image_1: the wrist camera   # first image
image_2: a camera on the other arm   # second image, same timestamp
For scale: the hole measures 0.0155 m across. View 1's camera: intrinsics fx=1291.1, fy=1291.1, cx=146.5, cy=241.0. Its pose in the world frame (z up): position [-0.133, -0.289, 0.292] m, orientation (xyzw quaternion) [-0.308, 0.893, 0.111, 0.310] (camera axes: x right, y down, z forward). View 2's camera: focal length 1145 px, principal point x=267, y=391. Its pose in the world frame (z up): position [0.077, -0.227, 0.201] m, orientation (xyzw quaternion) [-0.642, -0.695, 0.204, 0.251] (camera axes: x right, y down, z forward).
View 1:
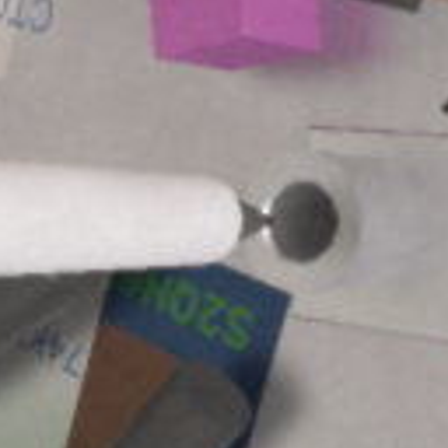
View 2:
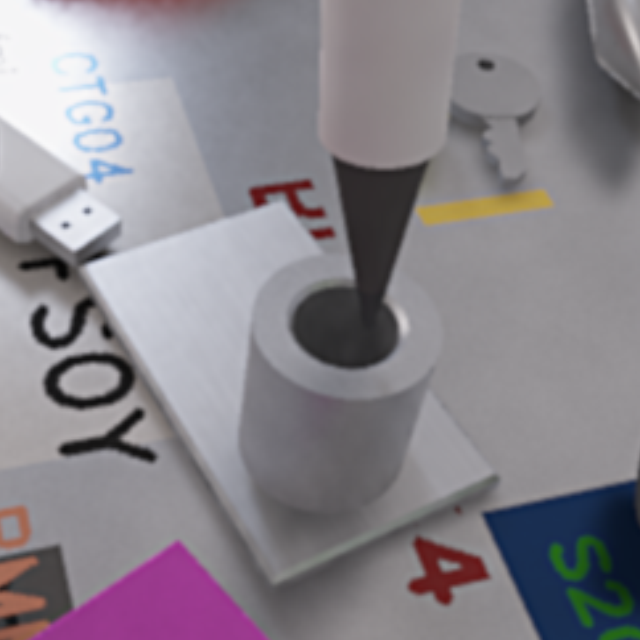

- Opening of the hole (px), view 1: x=299, y=221
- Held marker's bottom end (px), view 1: x=270, y=220
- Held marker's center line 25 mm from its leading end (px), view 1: x=214, y=220
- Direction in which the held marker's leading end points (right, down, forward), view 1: [0.47, -0.01, 0.88]
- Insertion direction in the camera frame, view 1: [0.62, -0.01, 0.78]
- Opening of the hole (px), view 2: x=347, y=322
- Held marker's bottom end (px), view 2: x=369, y=326
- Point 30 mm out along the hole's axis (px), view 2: x=383, y=159
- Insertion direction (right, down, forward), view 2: [-0.09, 0.61, 0.79]
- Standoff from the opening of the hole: 3.5 mm
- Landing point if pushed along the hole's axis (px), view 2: x=365, y=343
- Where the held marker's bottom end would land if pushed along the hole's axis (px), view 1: x=280, y=220
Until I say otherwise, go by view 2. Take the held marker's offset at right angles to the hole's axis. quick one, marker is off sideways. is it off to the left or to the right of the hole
to the right
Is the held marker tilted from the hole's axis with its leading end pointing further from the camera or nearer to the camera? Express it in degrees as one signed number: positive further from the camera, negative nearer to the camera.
-7
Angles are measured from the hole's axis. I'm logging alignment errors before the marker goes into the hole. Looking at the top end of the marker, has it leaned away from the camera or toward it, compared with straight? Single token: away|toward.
away
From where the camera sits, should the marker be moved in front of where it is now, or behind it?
behind
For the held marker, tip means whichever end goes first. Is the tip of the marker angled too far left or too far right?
Too far right
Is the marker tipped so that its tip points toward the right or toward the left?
Its tip points toward the right.
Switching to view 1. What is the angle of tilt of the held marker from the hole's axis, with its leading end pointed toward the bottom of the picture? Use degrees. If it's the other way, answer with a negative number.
0
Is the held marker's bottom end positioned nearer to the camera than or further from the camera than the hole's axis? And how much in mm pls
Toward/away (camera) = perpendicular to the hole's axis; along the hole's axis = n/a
4.3 mm further
